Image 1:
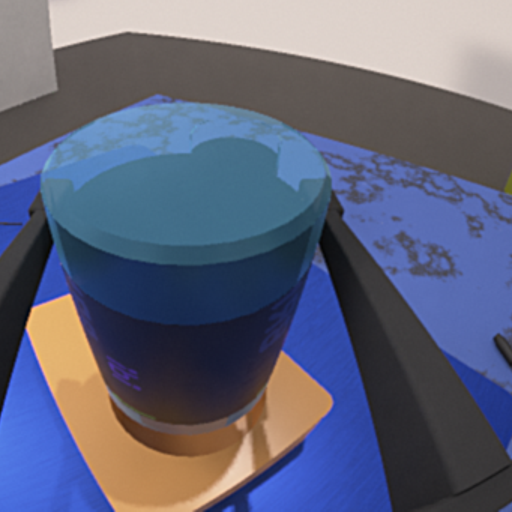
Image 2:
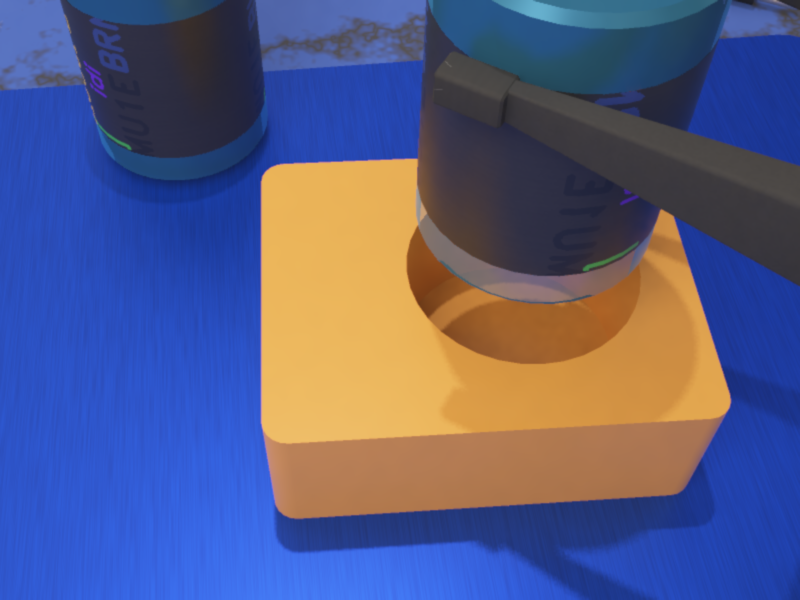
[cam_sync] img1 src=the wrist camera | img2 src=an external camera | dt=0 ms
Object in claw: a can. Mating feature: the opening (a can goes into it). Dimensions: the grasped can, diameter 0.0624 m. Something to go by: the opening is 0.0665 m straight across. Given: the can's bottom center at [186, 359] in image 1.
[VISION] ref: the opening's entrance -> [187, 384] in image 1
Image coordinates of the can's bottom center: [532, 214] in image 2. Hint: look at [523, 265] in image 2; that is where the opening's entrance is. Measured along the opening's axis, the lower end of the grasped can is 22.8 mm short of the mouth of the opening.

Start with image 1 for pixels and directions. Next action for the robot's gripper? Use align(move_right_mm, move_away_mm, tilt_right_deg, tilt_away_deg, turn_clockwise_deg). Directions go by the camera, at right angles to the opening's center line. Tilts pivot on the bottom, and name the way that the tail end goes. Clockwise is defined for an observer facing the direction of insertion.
align(0.6, 0.0, 0, 0, 0)
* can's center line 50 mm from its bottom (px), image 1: [186, 272]
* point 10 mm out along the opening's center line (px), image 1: [187, 374]
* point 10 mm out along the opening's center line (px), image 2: [527, 243]
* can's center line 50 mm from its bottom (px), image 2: [560, 67]
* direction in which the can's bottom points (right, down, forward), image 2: [-0.02, 0.60, 0.80]
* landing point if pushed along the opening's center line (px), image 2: [522, 267]
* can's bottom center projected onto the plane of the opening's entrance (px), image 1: [186, 384]
